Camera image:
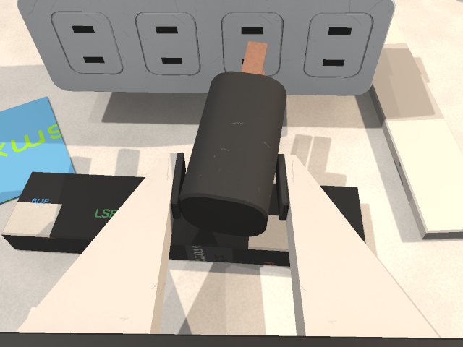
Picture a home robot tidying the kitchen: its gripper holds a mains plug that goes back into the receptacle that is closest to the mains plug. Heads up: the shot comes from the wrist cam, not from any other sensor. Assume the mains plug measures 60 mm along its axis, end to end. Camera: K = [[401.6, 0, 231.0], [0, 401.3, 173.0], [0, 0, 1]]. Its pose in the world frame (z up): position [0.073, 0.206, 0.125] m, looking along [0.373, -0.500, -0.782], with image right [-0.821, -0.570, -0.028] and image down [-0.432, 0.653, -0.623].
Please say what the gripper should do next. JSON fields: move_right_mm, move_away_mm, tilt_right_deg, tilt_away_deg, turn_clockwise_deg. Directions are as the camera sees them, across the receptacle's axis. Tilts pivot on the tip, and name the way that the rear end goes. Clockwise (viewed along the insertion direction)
{"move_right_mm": -1.9, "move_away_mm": 0.7, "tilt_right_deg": 8, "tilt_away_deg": -9, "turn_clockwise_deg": -2}

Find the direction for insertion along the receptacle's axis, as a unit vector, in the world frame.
[0.52, -0.85, 0.00]

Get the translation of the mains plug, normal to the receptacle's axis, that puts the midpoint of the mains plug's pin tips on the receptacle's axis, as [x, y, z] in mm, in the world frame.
[1.6, 1.0, -0.7]

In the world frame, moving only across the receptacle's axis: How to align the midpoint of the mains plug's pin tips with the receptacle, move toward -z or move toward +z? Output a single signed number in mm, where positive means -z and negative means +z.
0.7

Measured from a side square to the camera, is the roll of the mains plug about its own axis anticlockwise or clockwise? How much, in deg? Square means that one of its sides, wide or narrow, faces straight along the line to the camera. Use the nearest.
anticlockwise, 6°

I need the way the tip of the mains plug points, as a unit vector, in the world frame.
[0.40, -0.90, 0.16]

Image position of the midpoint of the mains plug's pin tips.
(257, 57)

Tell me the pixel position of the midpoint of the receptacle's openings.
(252, 46)

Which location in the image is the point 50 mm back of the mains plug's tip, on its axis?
(229, 185)

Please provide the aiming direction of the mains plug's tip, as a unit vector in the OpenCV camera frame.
[0.18, -0.86, 0.47]

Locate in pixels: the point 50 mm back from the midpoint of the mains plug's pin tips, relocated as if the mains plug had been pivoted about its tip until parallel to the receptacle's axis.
(253, 171)

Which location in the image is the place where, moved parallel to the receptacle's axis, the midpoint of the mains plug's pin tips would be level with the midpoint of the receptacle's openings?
(257, 45)
